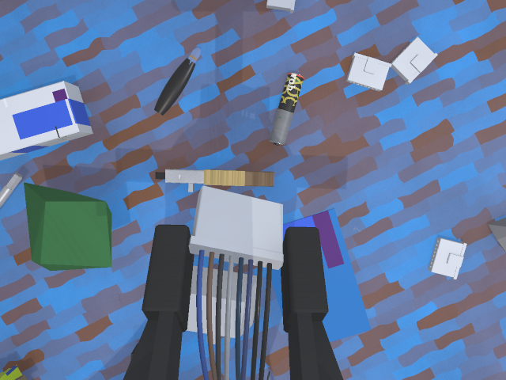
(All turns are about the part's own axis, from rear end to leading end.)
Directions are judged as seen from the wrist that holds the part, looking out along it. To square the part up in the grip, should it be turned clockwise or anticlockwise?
anticlockwise
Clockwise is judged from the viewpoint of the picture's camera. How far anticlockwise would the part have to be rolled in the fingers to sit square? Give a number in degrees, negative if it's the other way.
17
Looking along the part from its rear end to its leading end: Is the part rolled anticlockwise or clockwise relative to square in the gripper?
clockwise
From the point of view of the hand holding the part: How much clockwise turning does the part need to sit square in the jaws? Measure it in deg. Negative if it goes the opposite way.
-17
